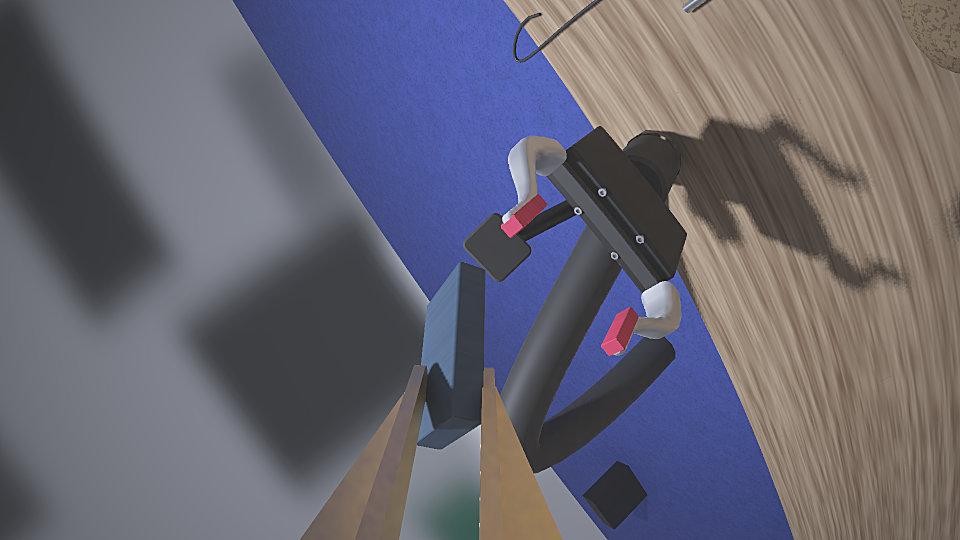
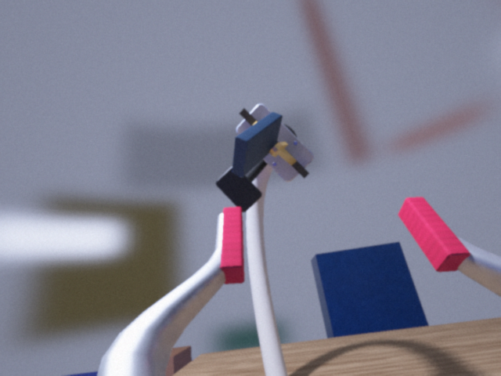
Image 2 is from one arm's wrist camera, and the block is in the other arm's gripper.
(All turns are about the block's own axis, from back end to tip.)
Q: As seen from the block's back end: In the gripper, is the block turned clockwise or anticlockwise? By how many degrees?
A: 26° clockwise
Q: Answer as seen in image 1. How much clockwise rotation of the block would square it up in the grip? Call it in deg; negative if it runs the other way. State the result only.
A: -26
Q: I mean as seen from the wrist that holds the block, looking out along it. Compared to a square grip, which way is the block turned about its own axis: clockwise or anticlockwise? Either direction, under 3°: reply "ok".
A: clockwise
